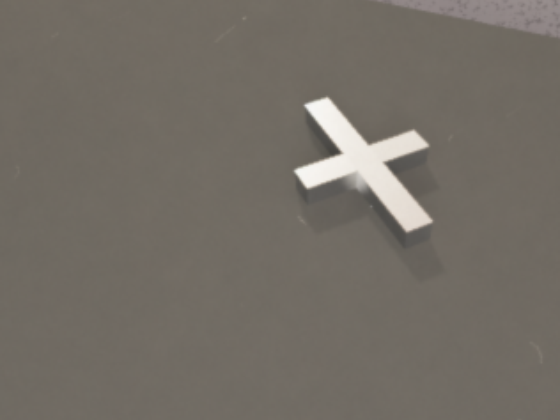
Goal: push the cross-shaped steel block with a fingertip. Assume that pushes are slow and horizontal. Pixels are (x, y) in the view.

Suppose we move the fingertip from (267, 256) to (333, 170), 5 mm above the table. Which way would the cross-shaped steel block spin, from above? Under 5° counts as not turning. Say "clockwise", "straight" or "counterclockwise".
clockwise
